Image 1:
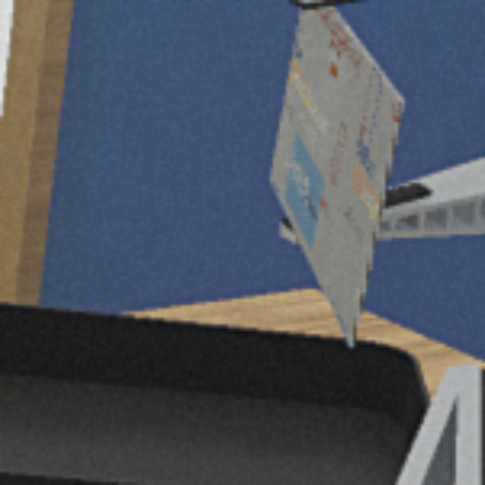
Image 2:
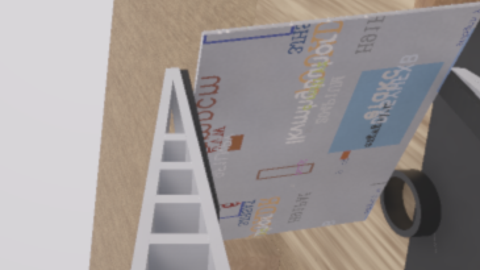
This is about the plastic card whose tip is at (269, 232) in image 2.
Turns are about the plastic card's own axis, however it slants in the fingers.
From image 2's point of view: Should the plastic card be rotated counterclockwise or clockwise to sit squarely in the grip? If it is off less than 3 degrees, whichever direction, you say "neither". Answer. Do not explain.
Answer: Clockwise
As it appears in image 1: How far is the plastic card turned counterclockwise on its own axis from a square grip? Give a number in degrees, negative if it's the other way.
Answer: -8
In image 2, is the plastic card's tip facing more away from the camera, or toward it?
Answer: Away
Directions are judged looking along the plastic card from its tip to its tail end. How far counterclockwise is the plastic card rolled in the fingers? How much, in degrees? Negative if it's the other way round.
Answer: -8
